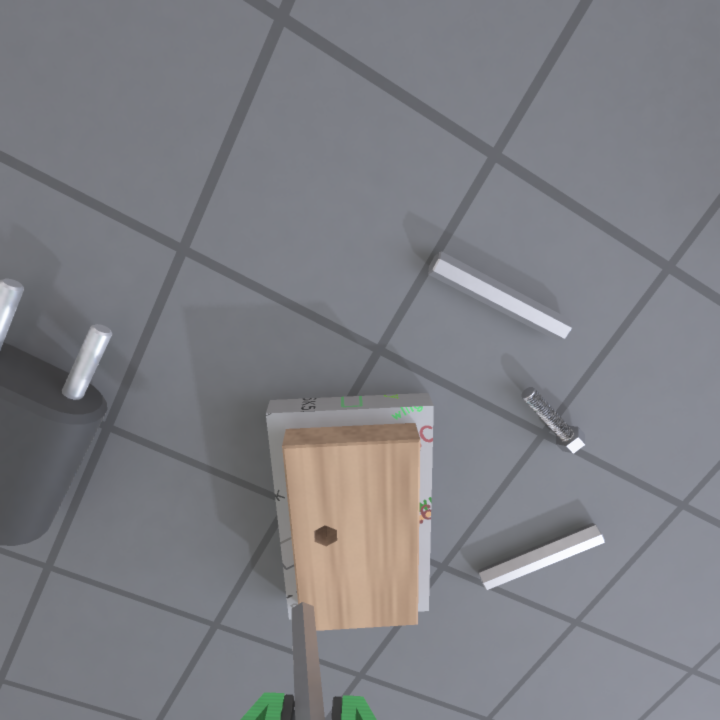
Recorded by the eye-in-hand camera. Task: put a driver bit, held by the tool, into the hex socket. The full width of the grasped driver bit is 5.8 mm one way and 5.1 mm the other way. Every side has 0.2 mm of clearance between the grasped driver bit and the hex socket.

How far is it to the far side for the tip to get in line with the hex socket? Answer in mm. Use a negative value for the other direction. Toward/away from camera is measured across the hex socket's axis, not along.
-13
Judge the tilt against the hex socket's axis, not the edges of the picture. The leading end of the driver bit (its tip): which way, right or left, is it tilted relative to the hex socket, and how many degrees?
Left, 7°
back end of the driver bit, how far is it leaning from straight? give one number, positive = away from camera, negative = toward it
-9°
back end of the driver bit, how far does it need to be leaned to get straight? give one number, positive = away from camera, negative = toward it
+9°
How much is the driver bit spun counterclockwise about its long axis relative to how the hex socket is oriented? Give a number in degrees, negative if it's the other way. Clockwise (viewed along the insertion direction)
-3
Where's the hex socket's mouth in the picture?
(325, 535)
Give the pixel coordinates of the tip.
(302, 611)
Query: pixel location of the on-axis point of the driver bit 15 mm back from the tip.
(306, 665)
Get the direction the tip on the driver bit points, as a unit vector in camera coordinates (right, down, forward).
[-0.17, -0.21, 0.96]
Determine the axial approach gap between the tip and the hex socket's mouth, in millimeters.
11
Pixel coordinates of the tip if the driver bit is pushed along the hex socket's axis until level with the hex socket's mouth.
(305, 575)
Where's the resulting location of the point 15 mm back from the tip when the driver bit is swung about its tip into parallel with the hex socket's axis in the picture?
(296, 674)
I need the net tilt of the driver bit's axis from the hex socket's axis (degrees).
11
